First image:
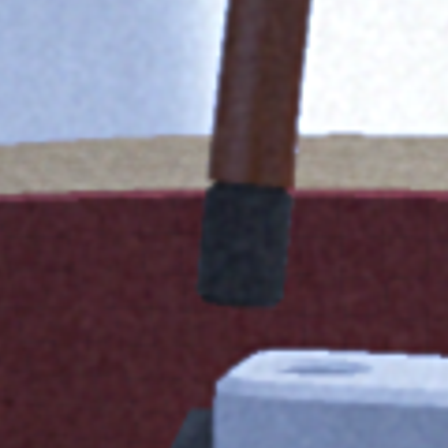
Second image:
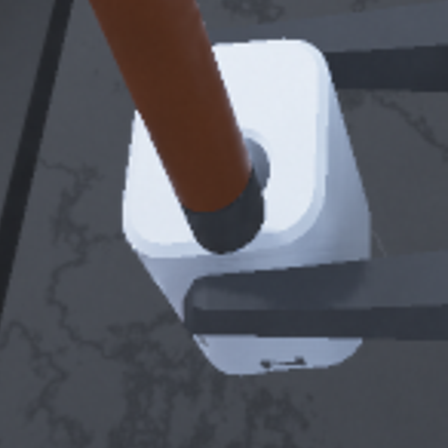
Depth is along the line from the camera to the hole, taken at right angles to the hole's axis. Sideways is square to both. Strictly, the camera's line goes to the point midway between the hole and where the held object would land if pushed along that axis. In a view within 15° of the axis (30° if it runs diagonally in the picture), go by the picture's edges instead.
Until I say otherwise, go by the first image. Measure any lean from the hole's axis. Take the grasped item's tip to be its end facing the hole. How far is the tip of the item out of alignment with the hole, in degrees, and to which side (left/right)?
4 degrees, left
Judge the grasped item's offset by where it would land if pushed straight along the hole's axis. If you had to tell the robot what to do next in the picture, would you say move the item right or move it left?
I'd say move it right.
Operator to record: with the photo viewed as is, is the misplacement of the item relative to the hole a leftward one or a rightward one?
Leftward
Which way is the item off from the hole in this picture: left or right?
left
